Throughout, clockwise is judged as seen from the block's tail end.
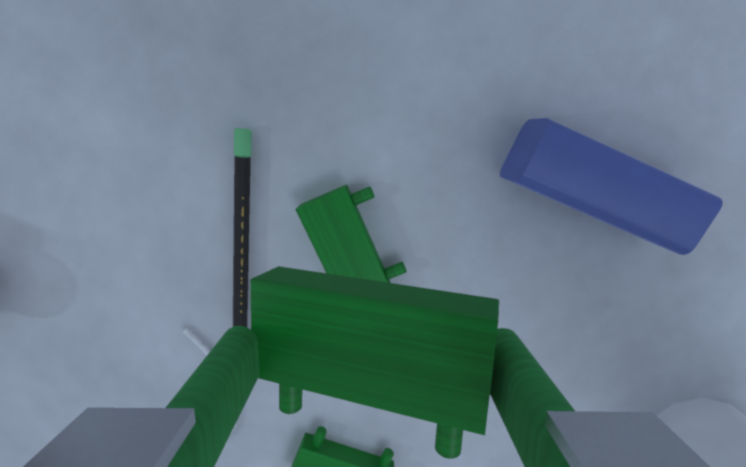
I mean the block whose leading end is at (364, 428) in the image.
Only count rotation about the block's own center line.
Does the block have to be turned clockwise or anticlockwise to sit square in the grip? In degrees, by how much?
18 degrees anticlockwise
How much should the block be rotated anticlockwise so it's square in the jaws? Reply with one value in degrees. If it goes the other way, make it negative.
18
